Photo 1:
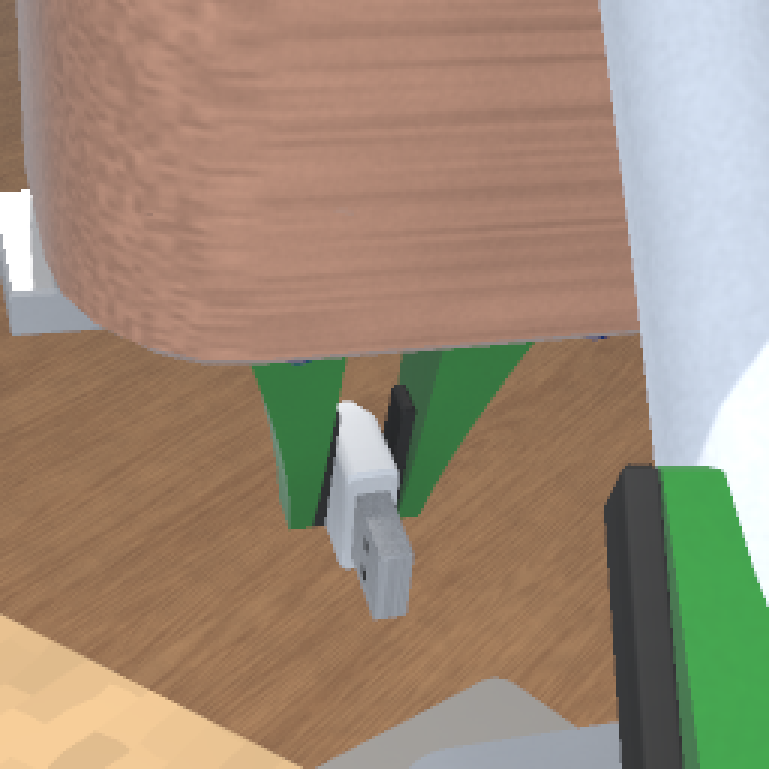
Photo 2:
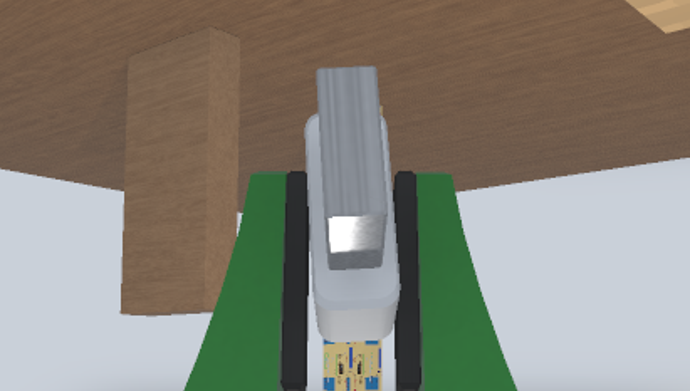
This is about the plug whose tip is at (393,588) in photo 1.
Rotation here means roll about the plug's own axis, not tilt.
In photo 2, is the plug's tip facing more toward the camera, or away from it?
toward

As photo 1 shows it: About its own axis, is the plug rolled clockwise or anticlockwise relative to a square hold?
anticlockwise

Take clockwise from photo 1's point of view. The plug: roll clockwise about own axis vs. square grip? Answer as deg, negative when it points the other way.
-4
